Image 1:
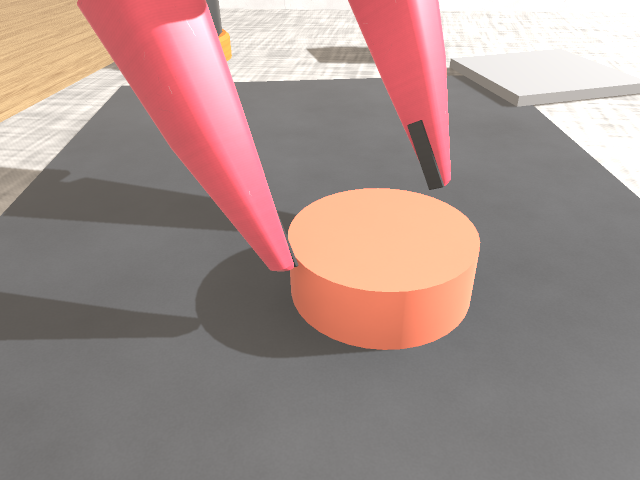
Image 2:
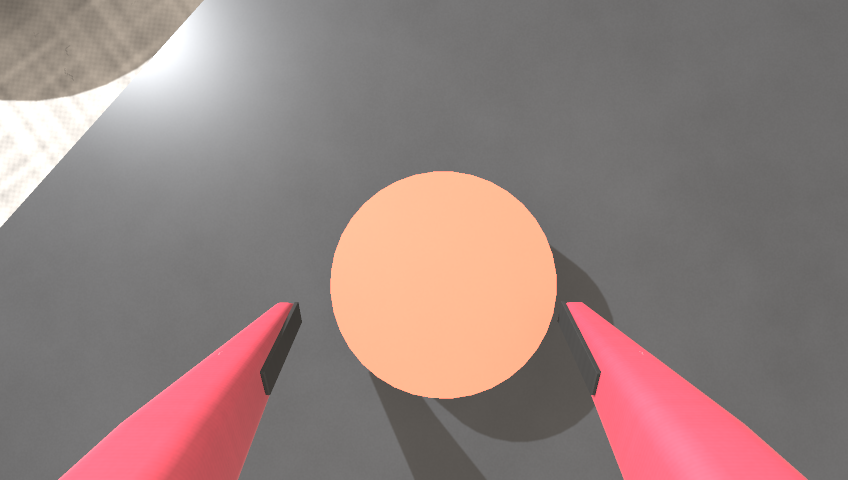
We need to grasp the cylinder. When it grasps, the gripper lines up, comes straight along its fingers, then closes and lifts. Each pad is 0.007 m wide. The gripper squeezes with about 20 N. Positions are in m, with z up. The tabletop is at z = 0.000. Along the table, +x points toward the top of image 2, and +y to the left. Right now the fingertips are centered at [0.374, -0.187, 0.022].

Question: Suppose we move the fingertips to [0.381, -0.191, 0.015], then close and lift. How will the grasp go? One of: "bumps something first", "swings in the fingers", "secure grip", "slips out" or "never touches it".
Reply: secure grip

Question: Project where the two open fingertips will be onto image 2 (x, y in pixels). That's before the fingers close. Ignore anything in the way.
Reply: [320, 286] and [563, 285]
